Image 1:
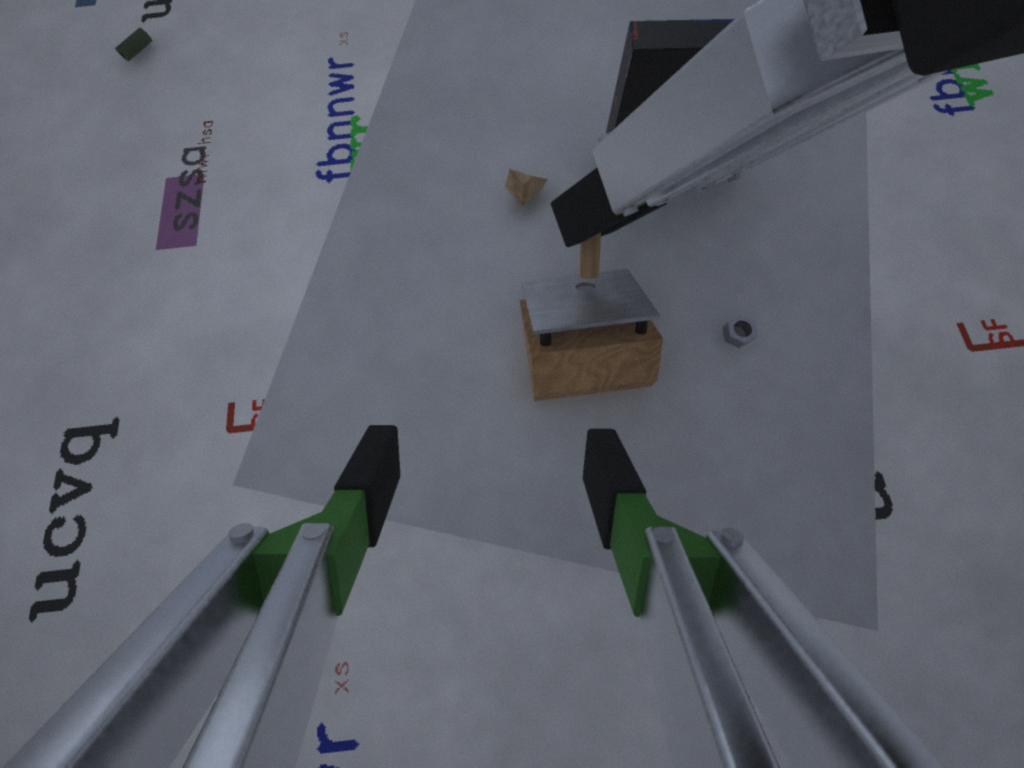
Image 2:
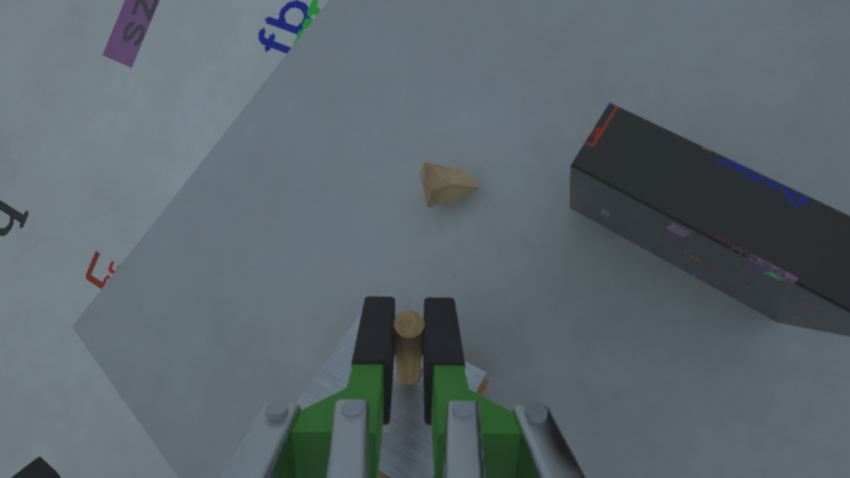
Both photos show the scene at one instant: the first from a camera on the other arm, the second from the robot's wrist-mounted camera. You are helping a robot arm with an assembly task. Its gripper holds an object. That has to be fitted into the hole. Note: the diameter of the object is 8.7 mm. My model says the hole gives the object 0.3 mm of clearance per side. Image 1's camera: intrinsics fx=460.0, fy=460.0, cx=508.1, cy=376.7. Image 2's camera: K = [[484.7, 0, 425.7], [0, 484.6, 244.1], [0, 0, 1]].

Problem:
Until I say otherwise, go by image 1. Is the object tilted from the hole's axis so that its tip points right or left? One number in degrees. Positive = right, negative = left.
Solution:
-1.0
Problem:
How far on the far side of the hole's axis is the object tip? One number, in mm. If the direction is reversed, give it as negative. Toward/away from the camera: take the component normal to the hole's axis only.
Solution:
-2
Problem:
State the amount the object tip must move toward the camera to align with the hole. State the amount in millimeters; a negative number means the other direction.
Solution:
-2
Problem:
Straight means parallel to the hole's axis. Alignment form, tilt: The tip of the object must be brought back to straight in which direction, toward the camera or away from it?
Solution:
The tip must be brought back 2.0° away from the camera.
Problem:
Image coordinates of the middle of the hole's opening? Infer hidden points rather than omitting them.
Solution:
[585, 286]
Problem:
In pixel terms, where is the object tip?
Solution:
[589, 275]
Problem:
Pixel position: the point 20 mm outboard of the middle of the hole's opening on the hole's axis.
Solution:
[585, 245]
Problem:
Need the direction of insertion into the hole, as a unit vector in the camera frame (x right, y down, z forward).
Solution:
[0.09, 0.79, 0.61]
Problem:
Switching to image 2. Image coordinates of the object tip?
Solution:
[408, 372]
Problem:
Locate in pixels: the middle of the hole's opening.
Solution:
[409, 372]
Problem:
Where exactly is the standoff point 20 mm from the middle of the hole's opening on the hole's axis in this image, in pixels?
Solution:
[408, 349]
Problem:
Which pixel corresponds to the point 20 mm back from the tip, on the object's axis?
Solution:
[408, 347]
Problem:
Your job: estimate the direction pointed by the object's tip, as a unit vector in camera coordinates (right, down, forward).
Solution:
[-0.04, 0.60, 0.80]
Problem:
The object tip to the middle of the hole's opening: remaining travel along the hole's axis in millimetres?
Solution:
7 mm
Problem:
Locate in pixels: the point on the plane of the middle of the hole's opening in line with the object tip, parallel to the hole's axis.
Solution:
[408, 379]
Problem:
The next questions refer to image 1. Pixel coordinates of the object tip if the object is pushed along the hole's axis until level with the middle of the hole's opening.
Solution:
[589, 288]
